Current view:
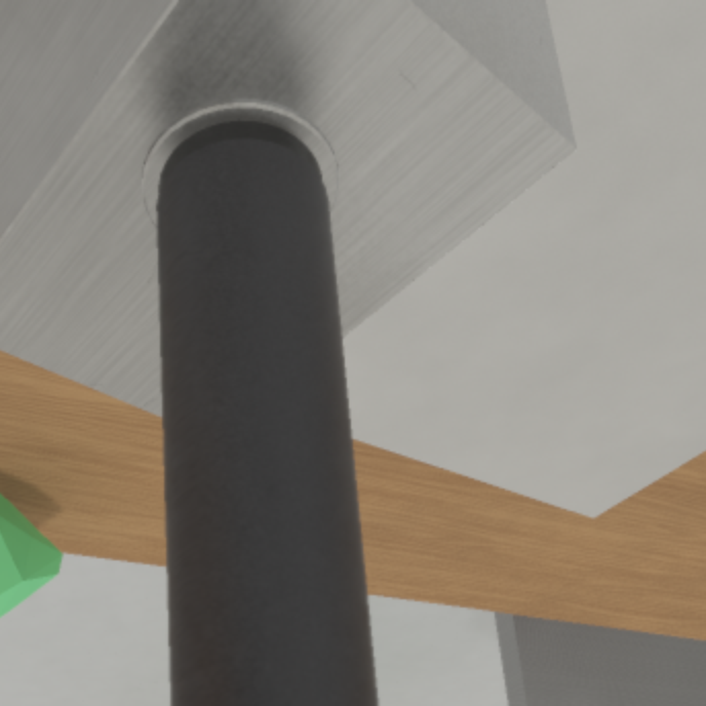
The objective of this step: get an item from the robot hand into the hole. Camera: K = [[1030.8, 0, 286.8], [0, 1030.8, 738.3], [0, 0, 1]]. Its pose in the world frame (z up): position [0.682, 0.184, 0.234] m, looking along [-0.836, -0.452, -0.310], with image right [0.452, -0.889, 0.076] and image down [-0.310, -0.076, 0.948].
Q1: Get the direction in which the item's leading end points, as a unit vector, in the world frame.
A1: [-0.01, -0.02, -1.00]
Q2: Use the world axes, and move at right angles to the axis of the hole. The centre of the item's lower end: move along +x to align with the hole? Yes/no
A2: No
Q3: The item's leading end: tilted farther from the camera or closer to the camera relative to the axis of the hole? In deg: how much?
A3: Farther, 1 degree
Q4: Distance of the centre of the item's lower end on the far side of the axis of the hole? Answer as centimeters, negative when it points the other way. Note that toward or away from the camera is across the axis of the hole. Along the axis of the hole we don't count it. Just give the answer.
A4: -0.6
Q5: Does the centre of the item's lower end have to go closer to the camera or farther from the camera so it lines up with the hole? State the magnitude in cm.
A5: Farther, 0.6 cm
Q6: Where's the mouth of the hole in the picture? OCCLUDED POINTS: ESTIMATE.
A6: (241, 193)
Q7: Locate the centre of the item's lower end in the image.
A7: (243, 214)
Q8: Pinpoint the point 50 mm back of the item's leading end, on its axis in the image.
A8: (263, 531)
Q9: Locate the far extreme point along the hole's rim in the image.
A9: (246, 255)
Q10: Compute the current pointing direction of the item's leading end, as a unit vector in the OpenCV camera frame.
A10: [-0.06, -0.94, 0.33]
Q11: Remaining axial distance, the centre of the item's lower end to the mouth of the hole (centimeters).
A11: 1.0 cm
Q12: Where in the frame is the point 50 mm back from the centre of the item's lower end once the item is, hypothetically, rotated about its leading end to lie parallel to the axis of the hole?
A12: (268, 534)
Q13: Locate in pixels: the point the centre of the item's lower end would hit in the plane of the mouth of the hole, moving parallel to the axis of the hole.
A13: (238, 160)
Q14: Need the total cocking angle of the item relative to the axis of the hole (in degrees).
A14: 1 degree
